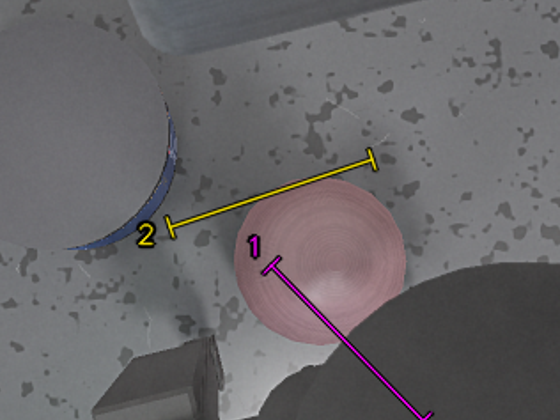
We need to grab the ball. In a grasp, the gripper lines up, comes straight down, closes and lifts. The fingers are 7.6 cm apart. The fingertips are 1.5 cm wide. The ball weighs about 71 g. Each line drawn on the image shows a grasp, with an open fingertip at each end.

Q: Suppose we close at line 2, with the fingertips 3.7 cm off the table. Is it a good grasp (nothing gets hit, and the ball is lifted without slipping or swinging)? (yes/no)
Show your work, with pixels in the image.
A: Open fingertips: (170, 227) and (372, 159)
Way in: clear.
The fingers overlap it by 1.5 cm from their tips.
They meet a corner or a slope.
That's too steep for friction to hold.
Answer: no
